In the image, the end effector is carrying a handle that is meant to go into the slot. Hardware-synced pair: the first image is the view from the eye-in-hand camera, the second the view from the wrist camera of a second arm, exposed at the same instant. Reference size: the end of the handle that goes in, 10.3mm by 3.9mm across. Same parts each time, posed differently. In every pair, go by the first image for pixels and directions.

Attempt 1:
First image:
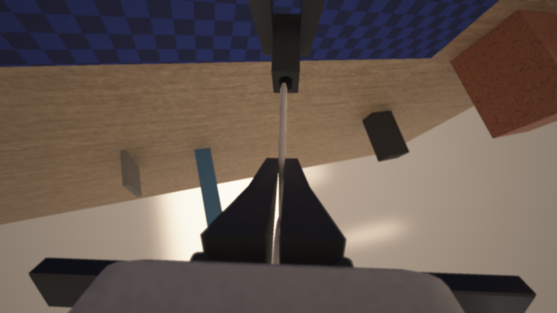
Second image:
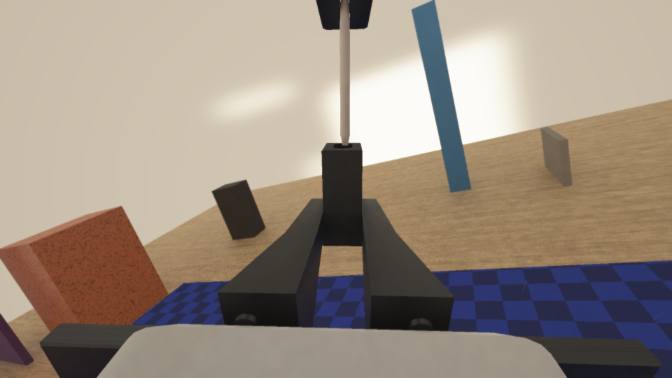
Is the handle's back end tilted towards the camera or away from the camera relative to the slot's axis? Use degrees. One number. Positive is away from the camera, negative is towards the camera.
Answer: 0
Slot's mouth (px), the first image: (285, 83)
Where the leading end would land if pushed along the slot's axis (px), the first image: (284, 85)
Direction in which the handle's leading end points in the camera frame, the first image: [0.03, -0.96, 0.28]

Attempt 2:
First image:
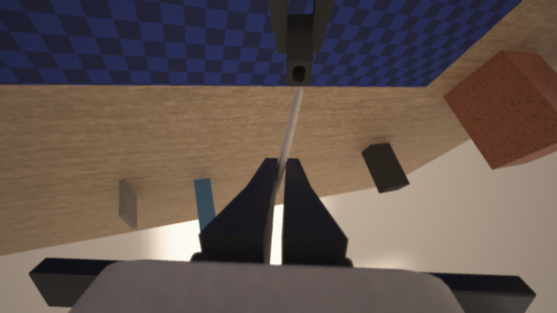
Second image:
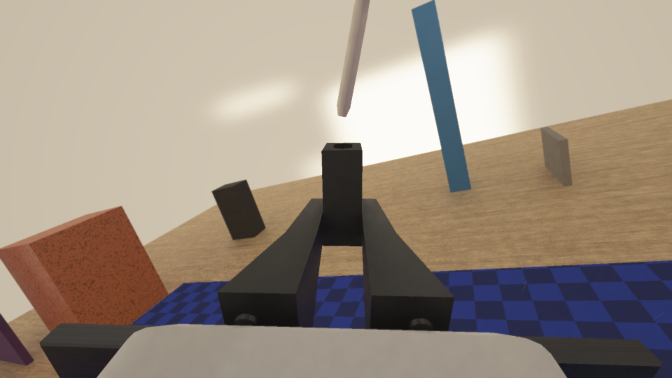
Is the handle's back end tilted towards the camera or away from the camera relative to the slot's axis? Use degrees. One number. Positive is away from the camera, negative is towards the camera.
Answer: 3
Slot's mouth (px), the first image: (298, 74)
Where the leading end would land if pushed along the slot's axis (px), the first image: (299, 74)
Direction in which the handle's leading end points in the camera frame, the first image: [0.22, -0.92, 0.34]
